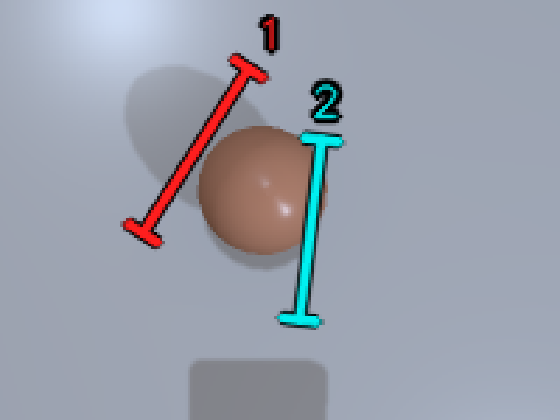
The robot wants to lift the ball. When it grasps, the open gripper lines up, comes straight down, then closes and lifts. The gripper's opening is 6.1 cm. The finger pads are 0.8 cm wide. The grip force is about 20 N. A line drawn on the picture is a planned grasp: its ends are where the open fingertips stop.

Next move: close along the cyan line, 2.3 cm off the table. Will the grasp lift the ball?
No.
